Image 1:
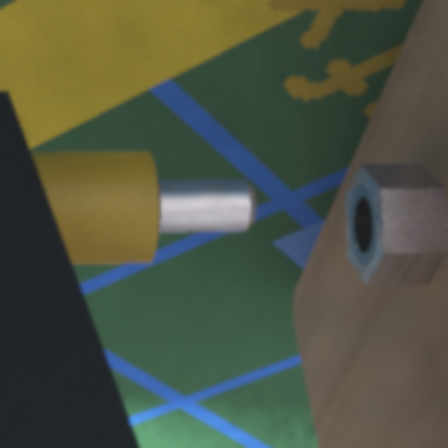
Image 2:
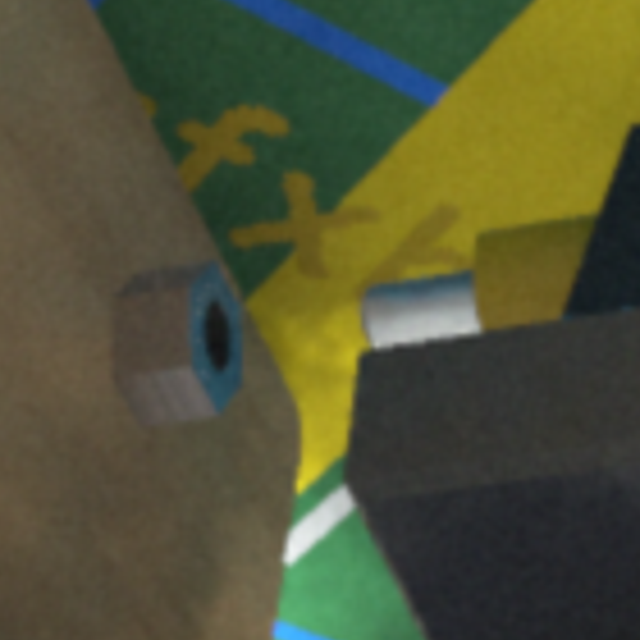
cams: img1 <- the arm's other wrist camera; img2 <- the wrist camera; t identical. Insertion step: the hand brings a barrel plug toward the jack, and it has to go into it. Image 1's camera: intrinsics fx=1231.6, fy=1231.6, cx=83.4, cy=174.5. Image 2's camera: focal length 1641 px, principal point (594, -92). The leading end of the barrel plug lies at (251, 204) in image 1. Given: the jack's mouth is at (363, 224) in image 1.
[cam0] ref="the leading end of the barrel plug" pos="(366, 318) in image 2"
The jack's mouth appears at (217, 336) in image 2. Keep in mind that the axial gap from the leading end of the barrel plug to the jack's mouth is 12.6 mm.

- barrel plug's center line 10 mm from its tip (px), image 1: (158, 206)
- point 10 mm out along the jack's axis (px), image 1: (272, 226)
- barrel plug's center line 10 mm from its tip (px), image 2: (479, 301)
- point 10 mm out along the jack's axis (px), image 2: (328, 319)
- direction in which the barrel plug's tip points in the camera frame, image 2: [-0.98, 0.18, 0.11]
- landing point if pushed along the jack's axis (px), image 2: (228, 340)
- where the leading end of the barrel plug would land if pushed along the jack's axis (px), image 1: (366, 203)
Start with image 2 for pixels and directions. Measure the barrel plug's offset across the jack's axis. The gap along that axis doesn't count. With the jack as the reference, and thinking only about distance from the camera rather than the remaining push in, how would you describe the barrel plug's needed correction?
Closer to the camera
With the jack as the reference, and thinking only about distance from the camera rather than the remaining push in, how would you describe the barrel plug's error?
Further from the camera than the target
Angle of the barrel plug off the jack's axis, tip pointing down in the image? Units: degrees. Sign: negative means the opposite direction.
0.0
